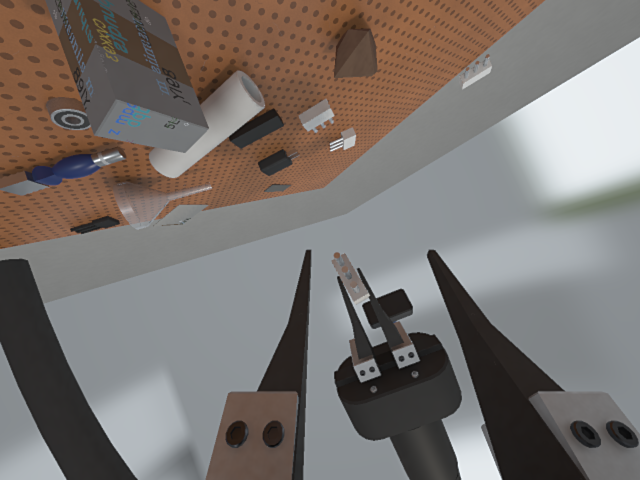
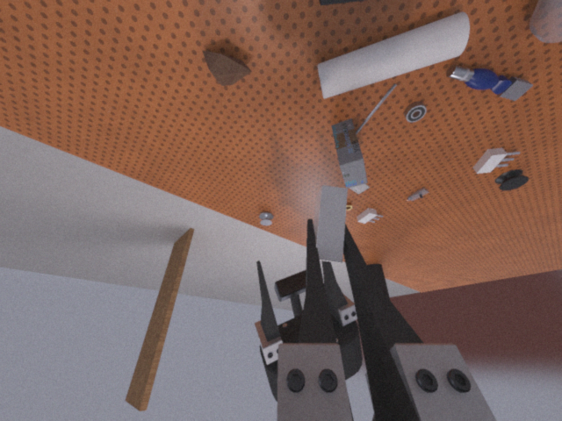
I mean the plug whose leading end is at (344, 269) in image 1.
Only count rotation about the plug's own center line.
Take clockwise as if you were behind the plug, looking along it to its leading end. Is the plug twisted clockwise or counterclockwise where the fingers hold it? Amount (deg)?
7.6° clockwise

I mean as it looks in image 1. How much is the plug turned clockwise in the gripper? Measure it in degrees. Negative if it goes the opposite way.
-7.6

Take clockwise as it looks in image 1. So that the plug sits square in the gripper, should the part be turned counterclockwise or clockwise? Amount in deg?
7.6° clockwise
